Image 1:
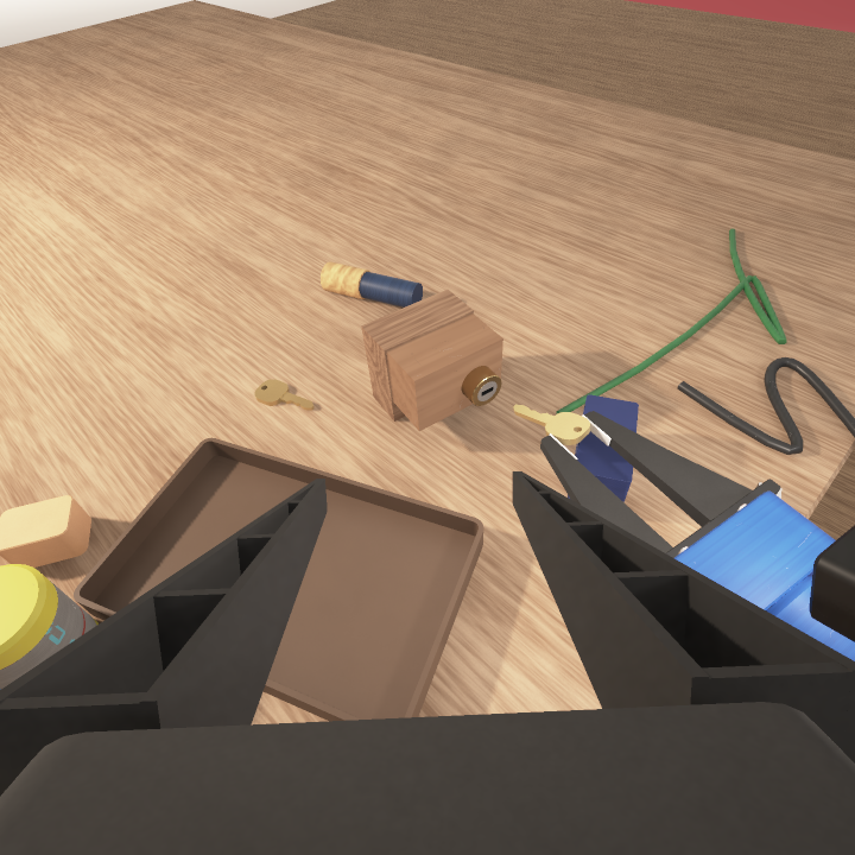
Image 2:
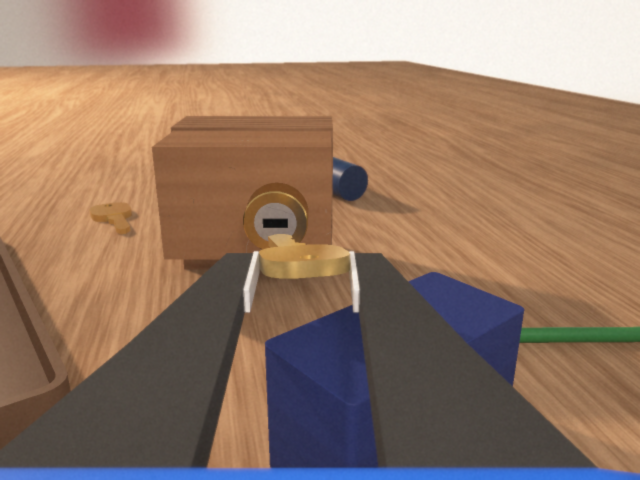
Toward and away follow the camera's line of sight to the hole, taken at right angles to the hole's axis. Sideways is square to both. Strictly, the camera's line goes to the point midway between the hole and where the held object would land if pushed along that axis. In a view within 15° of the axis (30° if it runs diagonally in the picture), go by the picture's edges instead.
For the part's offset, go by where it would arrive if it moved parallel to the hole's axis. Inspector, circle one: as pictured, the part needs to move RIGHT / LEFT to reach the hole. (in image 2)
Left
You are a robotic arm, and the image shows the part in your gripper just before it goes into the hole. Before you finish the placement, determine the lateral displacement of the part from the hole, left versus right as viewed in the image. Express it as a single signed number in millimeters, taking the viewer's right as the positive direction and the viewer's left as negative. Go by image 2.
+2.1 mm
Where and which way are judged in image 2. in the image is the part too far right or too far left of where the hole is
too far right
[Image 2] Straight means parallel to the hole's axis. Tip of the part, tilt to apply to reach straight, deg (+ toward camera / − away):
15°
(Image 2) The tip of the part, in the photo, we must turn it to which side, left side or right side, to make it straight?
right
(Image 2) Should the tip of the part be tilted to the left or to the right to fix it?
The tip should be tilted to the right.
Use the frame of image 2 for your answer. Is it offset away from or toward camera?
Toward
